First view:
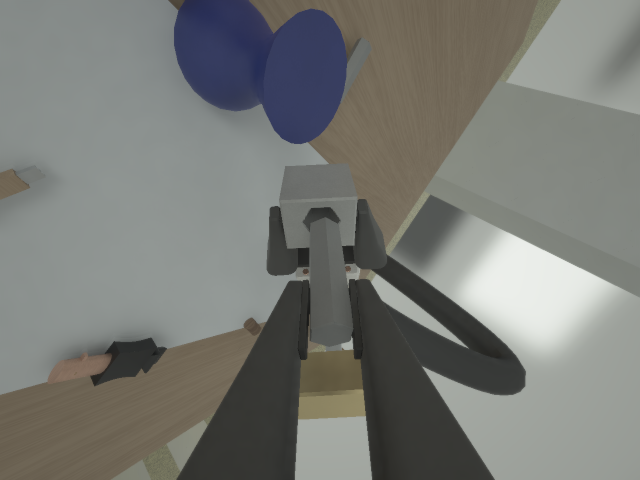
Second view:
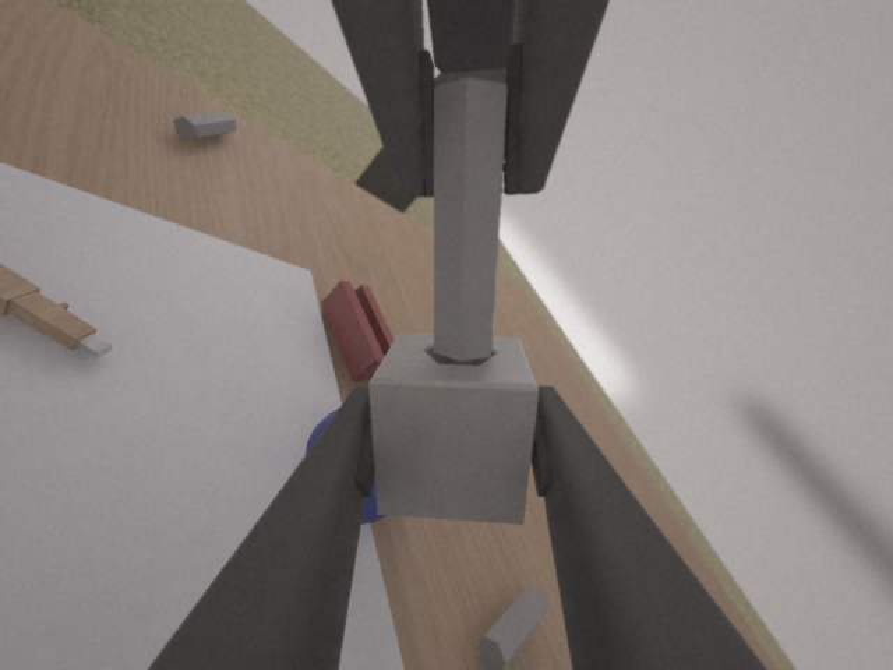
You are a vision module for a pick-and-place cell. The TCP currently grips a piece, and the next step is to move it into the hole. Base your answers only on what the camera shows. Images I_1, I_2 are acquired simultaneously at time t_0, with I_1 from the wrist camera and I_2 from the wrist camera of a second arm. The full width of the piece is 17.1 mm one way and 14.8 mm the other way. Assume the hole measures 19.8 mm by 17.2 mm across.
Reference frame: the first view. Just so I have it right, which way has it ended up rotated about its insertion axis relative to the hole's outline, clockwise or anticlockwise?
Anticlockwise
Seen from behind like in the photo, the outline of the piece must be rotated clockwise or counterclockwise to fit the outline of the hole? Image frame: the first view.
clockwise
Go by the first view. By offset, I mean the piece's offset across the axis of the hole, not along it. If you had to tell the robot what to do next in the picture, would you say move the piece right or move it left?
I'd say move it left.
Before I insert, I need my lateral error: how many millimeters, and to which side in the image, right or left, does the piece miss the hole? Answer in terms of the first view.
1.0 mm, right
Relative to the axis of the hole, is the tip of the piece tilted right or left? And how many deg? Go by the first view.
0.0°
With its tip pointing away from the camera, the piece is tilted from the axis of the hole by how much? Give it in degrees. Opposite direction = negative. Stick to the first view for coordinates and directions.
0.0
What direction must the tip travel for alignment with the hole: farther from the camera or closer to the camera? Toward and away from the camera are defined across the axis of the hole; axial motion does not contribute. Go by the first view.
Closer
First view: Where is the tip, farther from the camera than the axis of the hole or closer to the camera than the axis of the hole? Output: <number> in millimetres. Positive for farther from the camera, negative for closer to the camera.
3.7
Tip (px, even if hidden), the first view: [323, 229]
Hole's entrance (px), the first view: [321, 222]
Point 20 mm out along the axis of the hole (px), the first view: [323, 247]
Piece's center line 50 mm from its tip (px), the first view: [329, 312]
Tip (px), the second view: [463, 349]
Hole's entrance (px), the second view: [460, 350]
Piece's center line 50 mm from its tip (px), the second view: [470, 139]
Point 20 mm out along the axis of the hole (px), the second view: [462, 280]
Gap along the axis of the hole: 1.9 mm
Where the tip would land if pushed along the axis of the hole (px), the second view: [463, 356]
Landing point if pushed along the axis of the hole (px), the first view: [323, 227]
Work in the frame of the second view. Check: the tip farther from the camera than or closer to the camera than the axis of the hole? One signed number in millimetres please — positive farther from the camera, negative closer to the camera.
-3.7
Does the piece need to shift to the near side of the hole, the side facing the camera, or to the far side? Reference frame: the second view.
far
